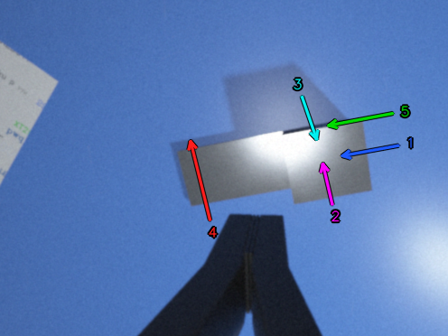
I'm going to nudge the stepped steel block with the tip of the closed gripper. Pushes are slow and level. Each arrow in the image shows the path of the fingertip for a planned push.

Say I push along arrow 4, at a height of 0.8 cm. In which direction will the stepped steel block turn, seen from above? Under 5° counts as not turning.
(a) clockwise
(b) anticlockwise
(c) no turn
a
